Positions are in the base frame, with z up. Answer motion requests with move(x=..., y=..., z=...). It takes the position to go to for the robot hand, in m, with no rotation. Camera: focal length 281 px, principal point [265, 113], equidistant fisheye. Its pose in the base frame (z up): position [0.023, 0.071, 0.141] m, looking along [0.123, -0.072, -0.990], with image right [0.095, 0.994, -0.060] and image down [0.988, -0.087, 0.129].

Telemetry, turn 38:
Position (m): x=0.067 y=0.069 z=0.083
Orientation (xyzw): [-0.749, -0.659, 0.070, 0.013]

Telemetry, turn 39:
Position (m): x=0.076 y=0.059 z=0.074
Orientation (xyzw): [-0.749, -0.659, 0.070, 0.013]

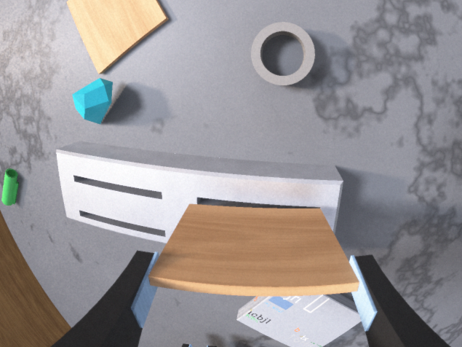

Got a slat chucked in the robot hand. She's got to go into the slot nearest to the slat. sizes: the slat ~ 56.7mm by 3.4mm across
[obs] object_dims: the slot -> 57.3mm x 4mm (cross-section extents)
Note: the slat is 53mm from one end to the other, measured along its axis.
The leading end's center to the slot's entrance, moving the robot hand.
move(x=0.078, y=0.059, z=0.066)
